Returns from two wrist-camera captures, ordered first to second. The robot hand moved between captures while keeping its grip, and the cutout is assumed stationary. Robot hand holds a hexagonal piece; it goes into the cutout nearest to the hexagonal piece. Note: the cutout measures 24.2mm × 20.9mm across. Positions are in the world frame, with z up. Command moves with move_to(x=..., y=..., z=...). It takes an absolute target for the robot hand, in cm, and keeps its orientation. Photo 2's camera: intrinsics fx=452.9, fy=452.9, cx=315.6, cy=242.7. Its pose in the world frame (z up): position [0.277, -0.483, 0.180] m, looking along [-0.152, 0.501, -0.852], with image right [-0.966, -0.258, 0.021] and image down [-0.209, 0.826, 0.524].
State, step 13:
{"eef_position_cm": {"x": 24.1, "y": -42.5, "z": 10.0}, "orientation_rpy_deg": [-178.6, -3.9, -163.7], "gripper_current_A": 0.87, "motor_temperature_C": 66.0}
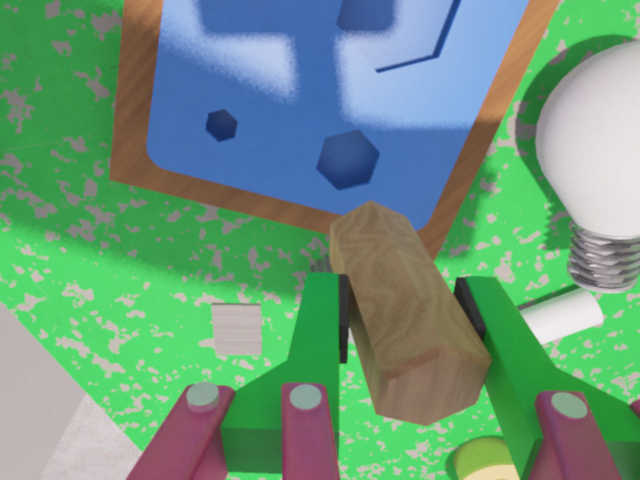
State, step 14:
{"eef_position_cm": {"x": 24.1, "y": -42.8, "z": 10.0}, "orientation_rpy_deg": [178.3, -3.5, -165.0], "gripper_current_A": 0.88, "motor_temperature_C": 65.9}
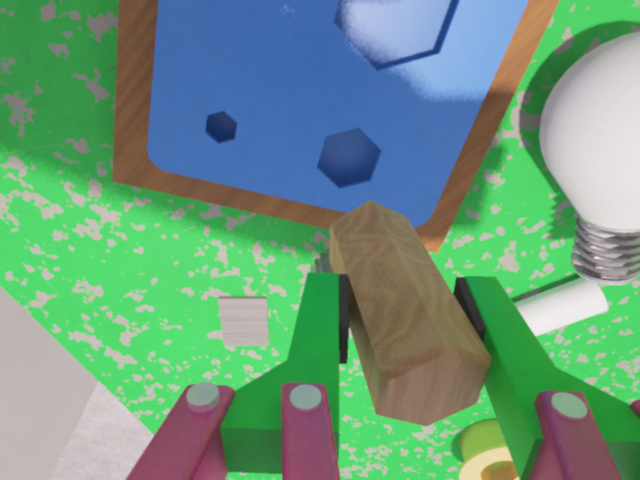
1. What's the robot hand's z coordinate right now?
10.0
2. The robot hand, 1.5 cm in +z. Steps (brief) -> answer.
Now at {"x": 24.1, "y": -42.8, "z": 10.0}
Move by {"x": 0.0, "y": 0.0, "z": 1.5}
x: 24.1 + 0.0 = 24.1
y: -42.8 + 0.0 = -42.8
z: 10.0 + 1.5 = 11.5
Answer: move_to(x=24.1, y=-42.8, z=11.5)
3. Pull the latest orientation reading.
[178.3, -3.5, -165.0]
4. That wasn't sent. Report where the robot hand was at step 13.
{"x": 24.1, "y": -42.5, "z": 10.0}
